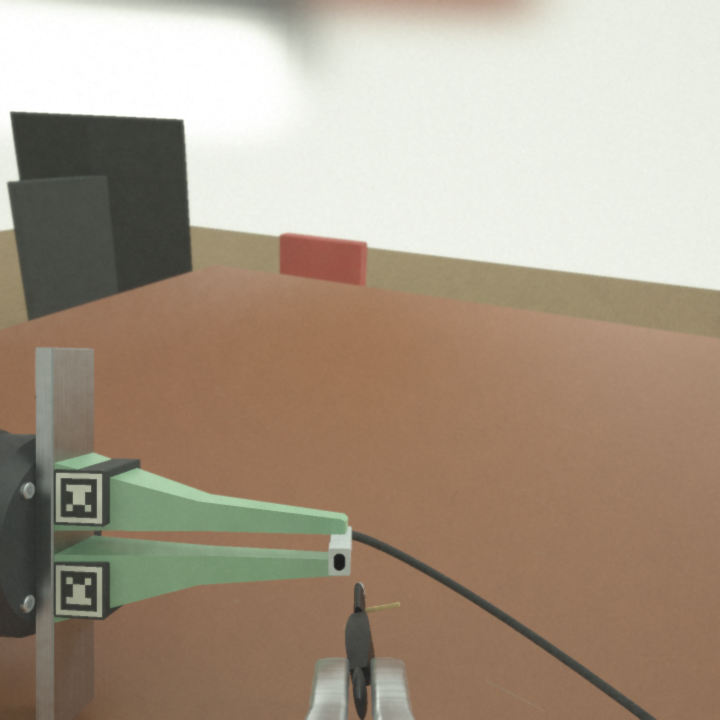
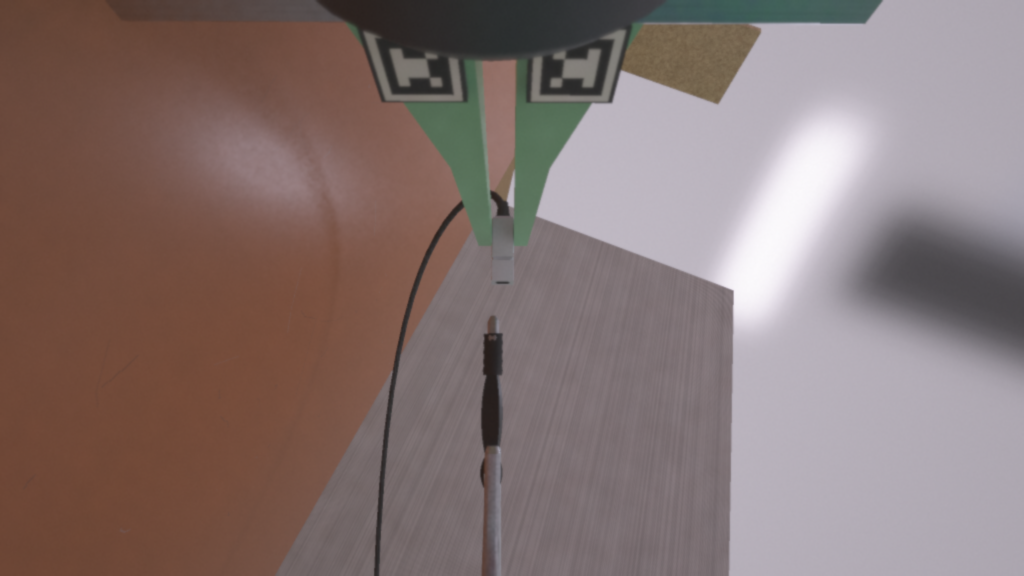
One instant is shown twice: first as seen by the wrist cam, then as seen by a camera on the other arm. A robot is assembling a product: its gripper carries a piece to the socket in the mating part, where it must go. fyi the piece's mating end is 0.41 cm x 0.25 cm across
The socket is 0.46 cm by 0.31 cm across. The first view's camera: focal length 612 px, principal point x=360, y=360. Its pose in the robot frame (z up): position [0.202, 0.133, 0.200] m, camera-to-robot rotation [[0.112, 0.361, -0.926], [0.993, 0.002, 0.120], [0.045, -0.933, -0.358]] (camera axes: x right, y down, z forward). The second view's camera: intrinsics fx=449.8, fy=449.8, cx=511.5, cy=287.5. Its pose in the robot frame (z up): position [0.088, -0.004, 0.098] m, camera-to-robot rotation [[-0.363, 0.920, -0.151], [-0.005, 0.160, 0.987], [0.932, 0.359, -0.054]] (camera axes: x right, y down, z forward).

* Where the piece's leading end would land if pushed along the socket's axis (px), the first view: x=359, y=573
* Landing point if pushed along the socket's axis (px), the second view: x=493, y=287
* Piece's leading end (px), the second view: x=493, y=316
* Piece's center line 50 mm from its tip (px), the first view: x=360, y=690
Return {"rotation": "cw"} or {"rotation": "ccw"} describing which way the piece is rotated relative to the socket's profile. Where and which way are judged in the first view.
{"rotation": "ccw"}
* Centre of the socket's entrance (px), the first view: x=339, y=562
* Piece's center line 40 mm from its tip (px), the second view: x=491, y=437
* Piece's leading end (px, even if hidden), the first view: x=359, y=587
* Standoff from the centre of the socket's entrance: 10.4 mm
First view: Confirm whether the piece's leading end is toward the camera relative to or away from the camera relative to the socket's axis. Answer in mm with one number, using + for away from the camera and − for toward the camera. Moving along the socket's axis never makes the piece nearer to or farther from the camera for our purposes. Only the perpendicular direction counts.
+2.9
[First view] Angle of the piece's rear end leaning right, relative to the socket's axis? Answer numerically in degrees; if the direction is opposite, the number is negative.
+0.1
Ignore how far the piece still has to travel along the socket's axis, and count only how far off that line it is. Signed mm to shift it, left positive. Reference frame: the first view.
5.8 mm
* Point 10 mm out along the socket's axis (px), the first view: x=338, y=574
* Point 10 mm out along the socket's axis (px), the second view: x=502, y=311
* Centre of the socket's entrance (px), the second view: x=502, y=282
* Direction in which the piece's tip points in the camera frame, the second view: [0.00, -0.96, 0.28]
